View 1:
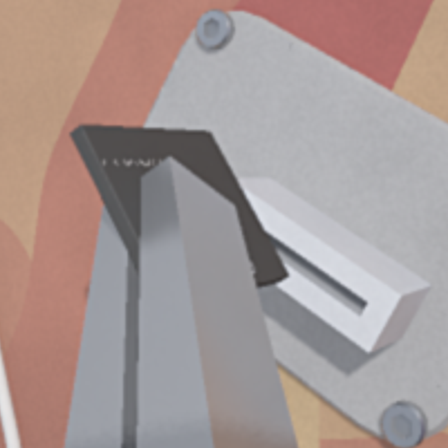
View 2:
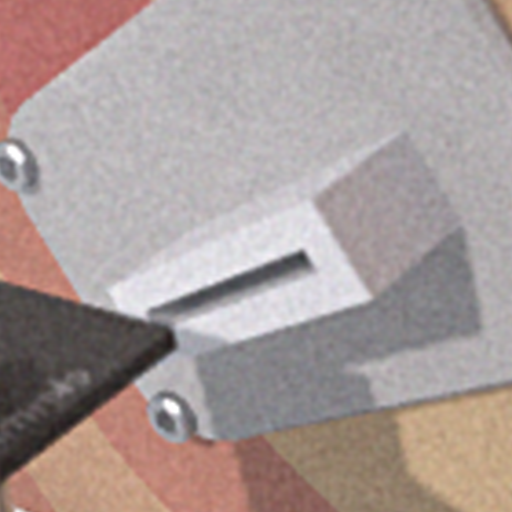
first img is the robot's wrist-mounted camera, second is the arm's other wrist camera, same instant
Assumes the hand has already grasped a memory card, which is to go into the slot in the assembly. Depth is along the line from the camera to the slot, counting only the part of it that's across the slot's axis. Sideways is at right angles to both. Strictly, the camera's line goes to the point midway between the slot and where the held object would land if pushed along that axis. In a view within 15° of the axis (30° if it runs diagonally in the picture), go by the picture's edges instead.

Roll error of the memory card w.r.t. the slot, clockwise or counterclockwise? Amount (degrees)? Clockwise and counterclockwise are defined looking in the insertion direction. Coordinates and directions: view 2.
Clockwise, 27°
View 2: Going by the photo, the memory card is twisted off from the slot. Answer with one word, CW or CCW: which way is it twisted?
CW
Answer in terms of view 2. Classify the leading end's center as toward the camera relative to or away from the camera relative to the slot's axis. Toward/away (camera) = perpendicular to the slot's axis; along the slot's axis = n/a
Away
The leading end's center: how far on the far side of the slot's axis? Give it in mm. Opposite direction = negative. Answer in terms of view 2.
6.8
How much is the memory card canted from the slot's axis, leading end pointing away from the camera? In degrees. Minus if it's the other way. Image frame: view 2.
0
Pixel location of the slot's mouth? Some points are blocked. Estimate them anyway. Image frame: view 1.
(296, 261)
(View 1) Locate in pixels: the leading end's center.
(244, 205)
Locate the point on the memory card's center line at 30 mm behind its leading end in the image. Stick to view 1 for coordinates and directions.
(126, 213)
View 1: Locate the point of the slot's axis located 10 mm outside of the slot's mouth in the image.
(266, 267)
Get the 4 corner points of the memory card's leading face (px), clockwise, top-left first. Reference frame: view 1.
(200, 138), (211, 130), (291, 275), (279, 283)
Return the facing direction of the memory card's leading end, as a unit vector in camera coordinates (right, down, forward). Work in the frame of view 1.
[0.52, 0.08, 0.85]
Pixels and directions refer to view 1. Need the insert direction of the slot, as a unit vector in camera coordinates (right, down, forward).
[0.52, 0.08, 0.85]
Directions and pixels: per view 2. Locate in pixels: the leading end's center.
(82, 309)
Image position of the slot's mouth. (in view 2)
(223, 293)
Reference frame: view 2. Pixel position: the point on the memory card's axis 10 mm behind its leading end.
(6, 363)
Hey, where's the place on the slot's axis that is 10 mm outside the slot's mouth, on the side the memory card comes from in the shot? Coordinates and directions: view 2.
(152, 347)
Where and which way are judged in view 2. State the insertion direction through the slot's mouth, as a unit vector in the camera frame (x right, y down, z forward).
[0.74, -0.47, 0.48]
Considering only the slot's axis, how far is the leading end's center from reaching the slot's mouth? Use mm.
9.2 mm
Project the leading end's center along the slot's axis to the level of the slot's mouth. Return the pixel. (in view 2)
(146, 264)
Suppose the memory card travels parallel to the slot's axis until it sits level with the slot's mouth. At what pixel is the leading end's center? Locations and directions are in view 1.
(273, 202)
